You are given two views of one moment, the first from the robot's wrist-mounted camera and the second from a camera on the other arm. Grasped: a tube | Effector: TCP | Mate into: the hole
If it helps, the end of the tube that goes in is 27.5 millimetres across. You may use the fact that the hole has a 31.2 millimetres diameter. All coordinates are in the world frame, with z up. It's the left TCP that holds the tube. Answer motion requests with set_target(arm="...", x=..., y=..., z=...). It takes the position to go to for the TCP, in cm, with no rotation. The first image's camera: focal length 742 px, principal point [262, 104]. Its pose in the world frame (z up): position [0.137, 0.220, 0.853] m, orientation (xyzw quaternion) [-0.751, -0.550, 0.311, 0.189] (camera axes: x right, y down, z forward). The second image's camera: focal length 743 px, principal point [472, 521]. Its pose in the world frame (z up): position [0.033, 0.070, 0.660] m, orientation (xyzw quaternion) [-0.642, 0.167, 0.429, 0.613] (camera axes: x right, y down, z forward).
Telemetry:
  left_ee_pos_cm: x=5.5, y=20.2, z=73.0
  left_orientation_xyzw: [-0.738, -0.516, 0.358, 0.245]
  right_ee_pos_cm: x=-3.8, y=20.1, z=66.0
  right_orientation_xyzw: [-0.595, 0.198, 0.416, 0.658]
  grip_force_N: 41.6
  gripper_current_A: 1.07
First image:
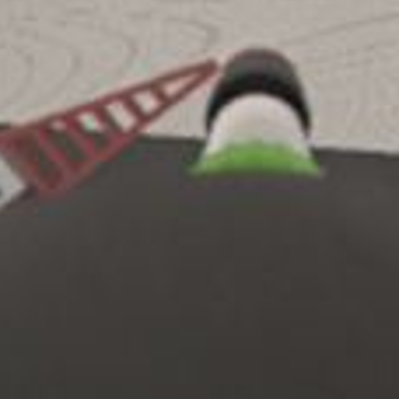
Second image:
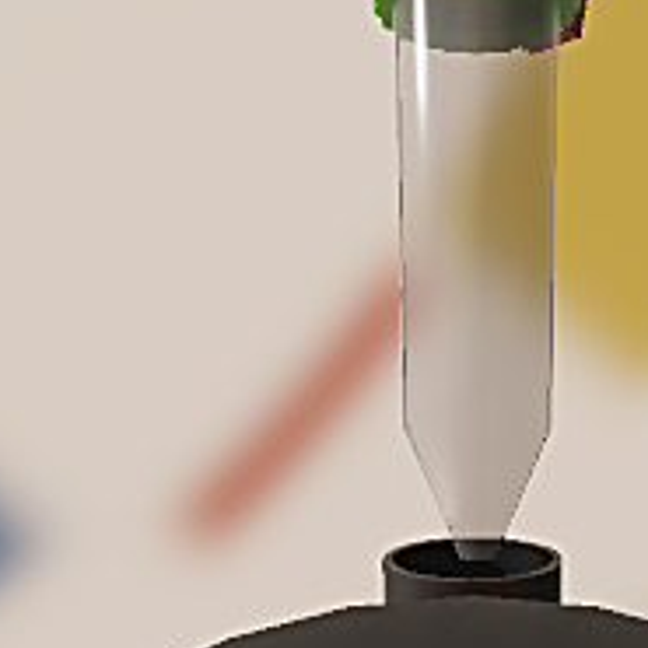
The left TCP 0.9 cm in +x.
set_target(arm="left", x=6.4, y=20.2, z=73.0)
